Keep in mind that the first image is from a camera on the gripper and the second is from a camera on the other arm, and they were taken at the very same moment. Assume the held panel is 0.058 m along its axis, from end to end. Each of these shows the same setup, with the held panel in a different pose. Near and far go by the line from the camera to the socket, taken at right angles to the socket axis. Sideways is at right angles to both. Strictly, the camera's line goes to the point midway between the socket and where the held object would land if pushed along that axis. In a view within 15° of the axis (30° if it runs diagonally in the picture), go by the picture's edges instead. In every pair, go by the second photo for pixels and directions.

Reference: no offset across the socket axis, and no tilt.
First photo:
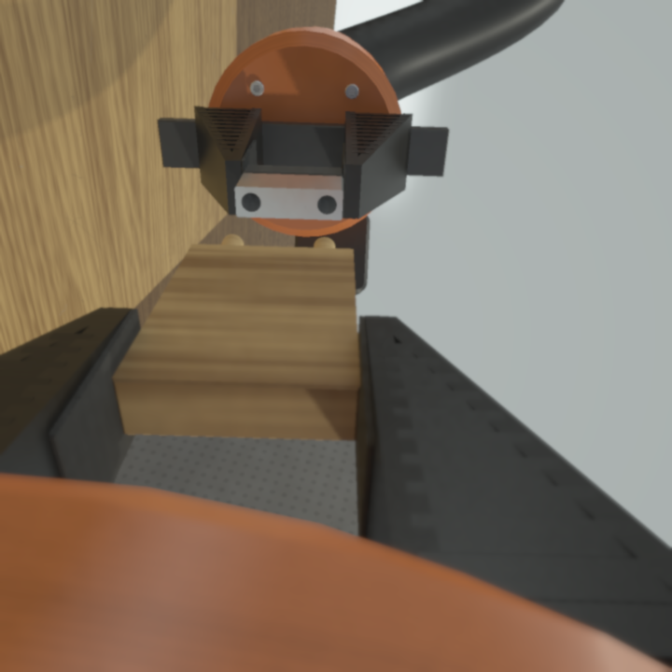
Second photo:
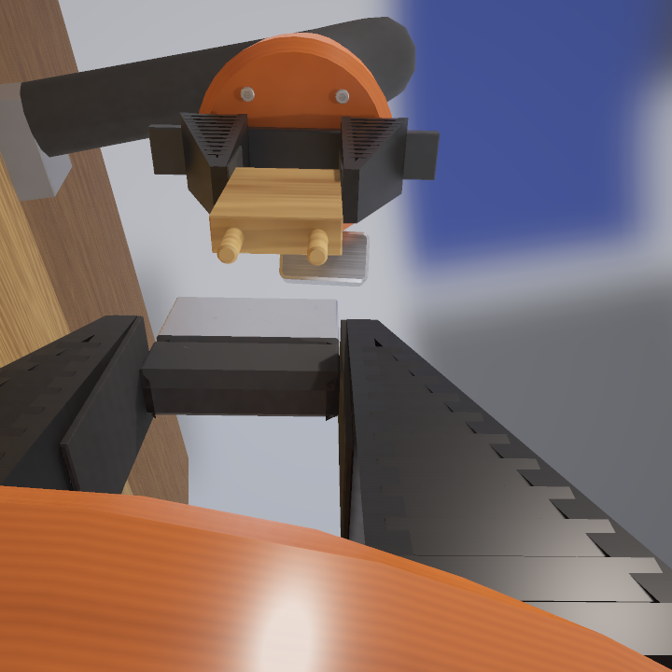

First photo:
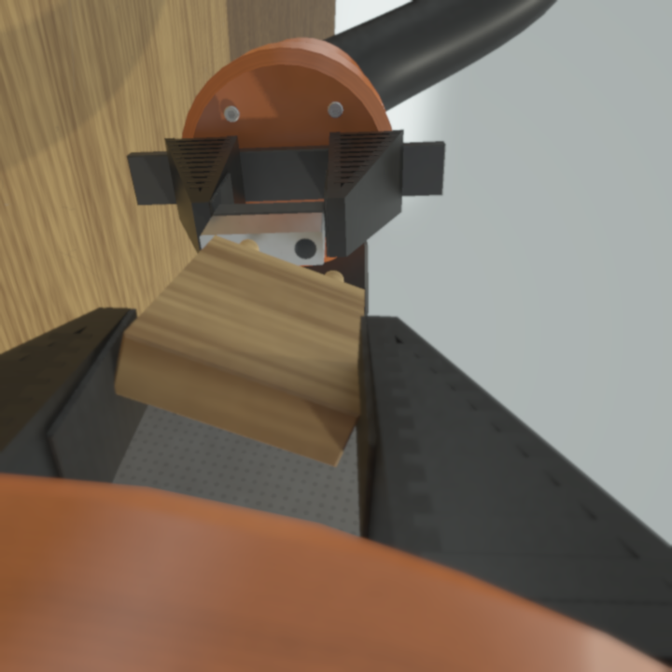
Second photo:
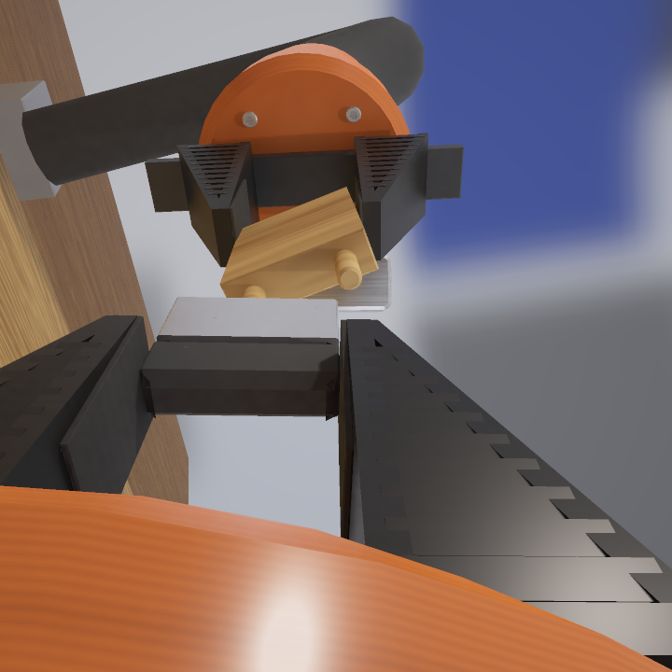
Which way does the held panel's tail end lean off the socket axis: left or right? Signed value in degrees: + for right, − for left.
-2
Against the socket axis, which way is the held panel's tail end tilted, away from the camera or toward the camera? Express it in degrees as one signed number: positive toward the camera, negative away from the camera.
-6
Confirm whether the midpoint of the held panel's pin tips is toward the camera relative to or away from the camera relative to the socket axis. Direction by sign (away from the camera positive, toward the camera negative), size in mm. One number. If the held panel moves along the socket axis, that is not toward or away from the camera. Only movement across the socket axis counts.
-2.3
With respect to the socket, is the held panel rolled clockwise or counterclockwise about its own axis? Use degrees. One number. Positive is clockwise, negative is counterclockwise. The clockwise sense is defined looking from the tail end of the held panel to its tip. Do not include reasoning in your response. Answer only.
+22
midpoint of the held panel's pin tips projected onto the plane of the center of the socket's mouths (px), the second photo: [298, 313]

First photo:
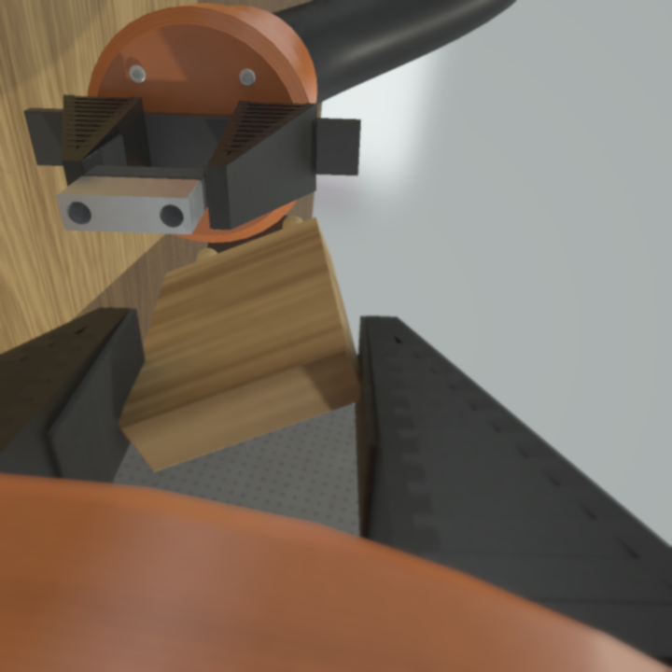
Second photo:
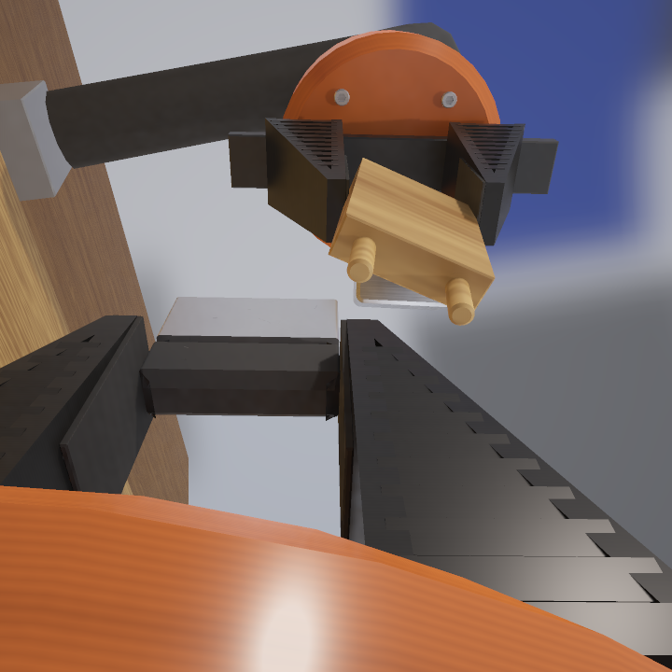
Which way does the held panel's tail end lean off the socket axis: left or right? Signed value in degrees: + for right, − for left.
+7
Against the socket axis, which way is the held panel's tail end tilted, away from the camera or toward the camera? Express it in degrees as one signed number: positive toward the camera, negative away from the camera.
0
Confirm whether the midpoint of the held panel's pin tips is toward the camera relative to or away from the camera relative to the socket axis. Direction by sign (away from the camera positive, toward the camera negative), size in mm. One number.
-3.4
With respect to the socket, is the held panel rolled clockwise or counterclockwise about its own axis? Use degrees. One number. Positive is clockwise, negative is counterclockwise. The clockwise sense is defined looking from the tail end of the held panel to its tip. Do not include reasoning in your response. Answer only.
-21
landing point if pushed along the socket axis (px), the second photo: [412, 298]

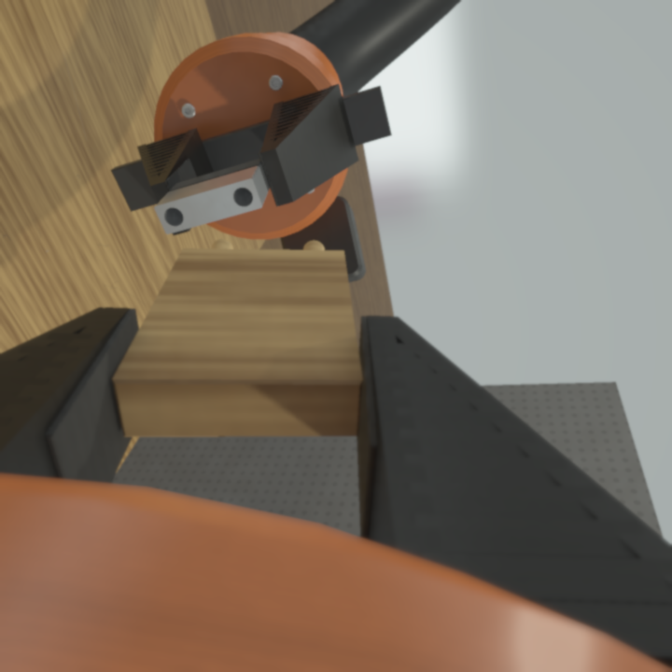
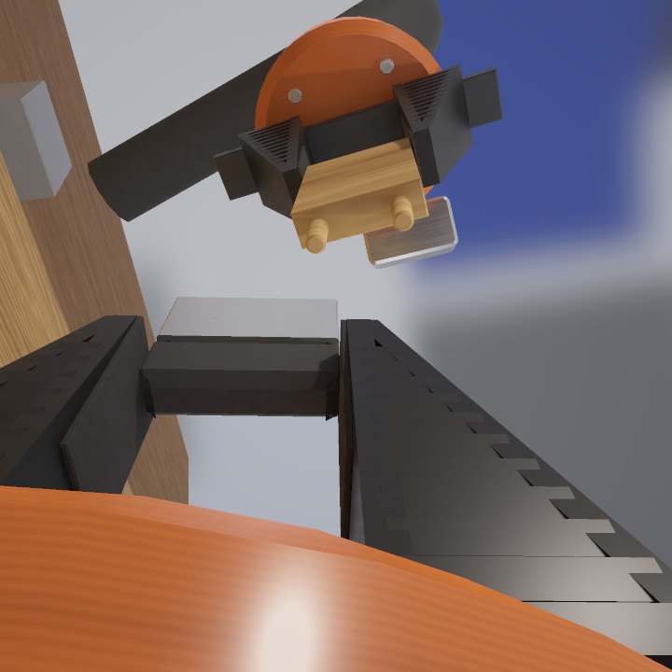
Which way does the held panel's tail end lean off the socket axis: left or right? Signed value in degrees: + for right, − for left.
+3
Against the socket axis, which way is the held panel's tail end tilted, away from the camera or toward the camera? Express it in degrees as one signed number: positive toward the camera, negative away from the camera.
0
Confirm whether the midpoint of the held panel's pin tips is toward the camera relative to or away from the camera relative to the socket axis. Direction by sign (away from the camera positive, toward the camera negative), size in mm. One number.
-6.0
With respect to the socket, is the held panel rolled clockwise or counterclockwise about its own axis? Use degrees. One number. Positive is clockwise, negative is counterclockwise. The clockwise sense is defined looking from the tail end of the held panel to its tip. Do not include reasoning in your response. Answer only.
+18
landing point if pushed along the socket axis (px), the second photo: [366, 294]

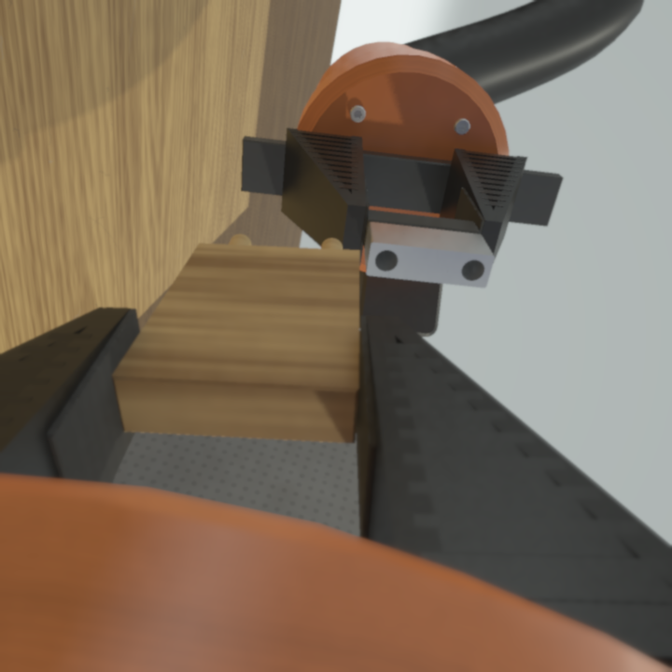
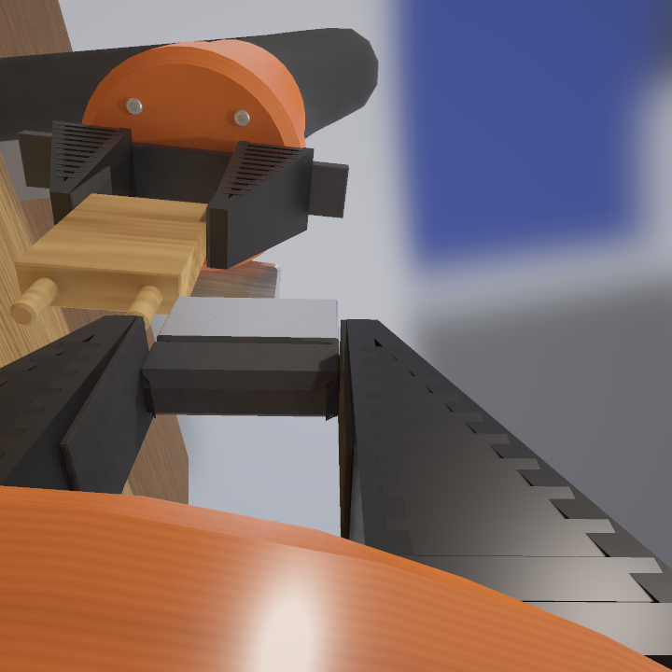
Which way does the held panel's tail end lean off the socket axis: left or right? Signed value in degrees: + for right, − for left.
-2
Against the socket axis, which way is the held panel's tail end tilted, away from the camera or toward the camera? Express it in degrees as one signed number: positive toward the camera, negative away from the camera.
-1
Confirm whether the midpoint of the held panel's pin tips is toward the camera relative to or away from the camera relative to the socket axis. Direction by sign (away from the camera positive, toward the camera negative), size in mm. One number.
+17.6
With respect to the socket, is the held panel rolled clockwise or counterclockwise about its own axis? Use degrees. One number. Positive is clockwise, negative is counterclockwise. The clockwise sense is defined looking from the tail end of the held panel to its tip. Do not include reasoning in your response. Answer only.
-5
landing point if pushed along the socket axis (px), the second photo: [75, 324]

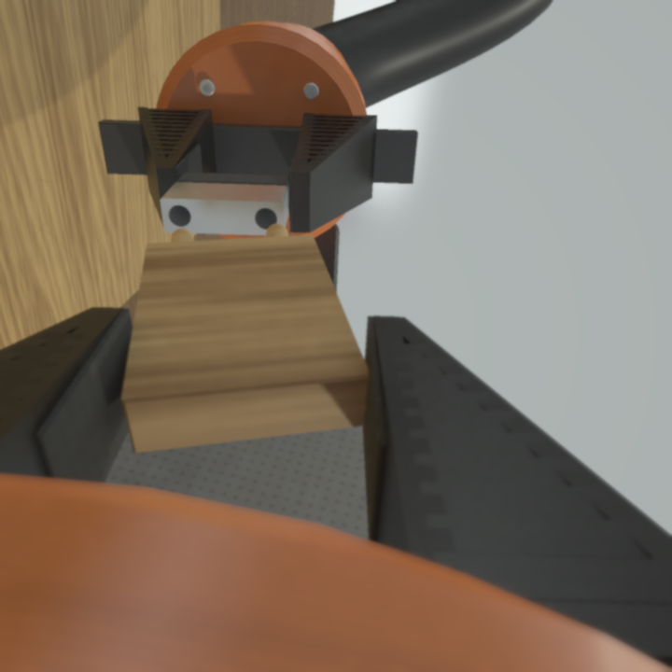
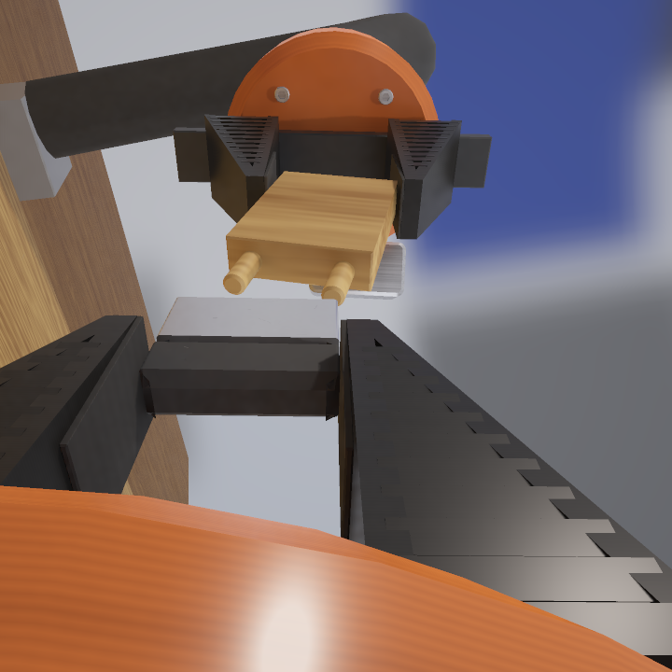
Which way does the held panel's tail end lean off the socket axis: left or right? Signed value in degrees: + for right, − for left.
+11
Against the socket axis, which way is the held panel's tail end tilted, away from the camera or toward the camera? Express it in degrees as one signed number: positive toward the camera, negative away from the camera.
+6
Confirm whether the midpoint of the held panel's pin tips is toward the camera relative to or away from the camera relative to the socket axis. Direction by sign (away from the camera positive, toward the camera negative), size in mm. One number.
-0.8
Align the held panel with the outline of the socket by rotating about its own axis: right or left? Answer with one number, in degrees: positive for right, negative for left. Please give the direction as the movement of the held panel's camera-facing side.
0
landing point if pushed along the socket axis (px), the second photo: [277, 318]
